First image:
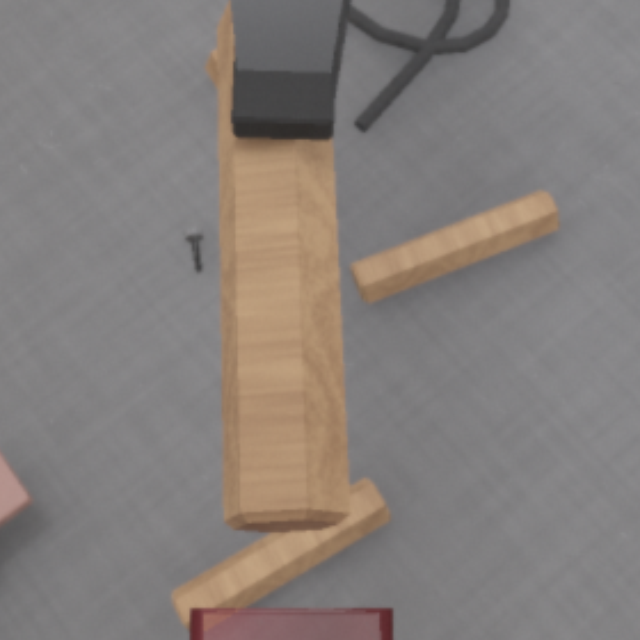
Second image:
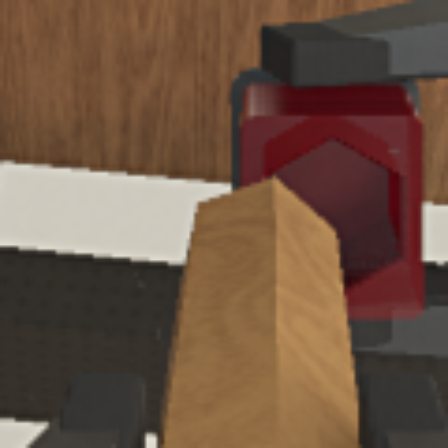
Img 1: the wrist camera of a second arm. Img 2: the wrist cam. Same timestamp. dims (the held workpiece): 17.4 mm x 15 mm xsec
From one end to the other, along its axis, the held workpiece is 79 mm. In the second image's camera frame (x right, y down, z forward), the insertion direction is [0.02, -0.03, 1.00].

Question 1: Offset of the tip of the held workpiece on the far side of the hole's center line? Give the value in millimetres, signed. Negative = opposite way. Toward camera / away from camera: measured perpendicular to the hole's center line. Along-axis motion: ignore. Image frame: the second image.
0.1
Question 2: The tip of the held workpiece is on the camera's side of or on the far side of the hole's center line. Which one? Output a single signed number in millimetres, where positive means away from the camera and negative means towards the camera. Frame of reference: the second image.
0.1
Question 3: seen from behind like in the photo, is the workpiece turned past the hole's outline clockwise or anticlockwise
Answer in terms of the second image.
clockwise
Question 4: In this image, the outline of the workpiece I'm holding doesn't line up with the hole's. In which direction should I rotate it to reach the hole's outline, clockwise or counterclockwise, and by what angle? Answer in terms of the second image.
Counterclockwise, 12°.
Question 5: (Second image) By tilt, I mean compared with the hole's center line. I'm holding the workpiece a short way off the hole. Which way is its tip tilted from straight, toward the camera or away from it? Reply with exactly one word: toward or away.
toward
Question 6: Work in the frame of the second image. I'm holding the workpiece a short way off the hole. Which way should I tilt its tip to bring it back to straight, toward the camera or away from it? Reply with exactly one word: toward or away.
away
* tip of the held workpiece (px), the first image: (286, 526)
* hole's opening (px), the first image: (291, 610)
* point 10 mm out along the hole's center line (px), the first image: (292, 528)
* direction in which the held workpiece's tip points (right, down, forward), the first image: [0.04, 0.96, -0.28]
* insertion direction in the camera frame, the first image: [0.00, 0.96, -0.28]
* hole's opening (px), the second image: (332, 217)
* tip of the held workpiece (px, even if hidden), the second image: (258, 252)
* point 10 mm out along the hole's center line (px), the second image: (337, 242)
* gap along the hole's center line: 11.2 mm
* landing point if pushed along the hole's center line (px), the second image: (258, 224)
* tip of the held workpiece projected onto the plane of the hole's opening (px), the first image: (286, 613)
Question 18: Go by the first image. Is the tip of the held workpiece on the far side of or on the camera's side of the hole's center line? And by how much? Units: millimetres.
far side, 8.5 mm
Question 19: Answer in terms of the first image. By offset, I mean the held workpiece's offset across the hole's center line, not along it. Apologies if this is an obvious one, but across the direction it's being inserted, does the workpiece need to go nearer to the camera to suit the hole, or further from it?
nearer
